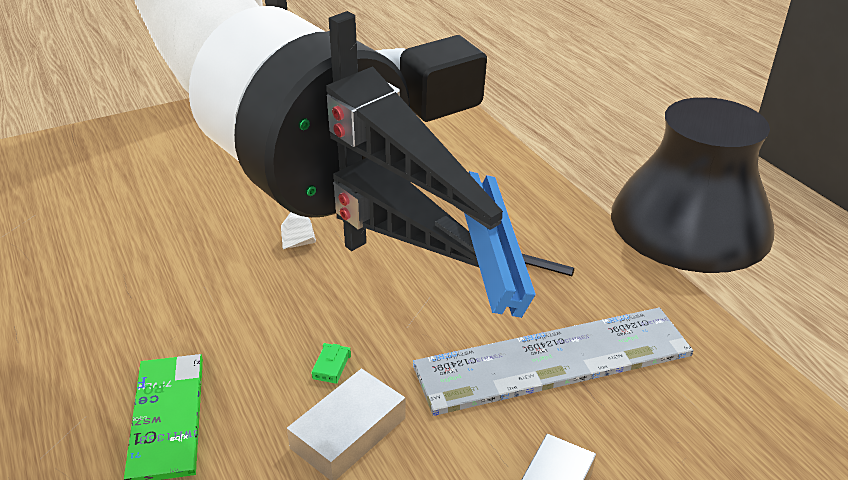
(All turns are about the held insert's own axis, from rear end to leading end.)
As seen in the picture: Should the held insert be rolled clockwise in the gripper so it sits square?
No
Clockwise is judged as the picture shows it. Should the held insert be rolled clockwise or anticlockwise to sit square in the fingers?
Anticlockwise
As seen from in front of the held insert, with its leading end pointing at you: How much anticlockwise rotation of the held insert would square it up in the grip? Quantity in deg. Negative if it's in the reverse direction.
20
